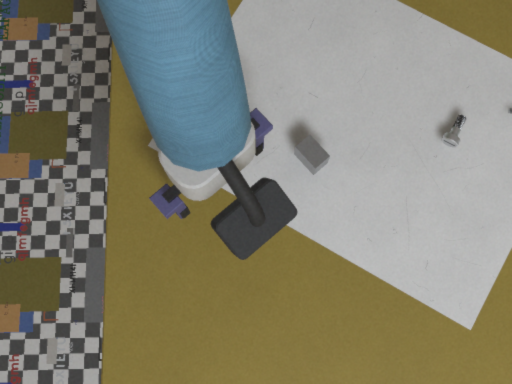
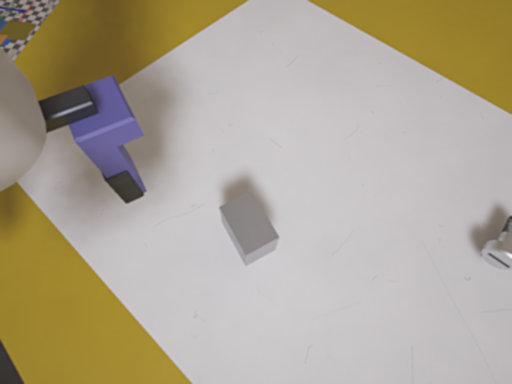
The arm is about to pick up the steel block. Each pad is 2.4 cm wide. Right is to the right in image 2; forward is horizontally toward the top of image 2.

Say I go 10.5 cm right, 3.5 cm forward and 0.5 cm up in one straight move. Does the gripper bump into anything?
No
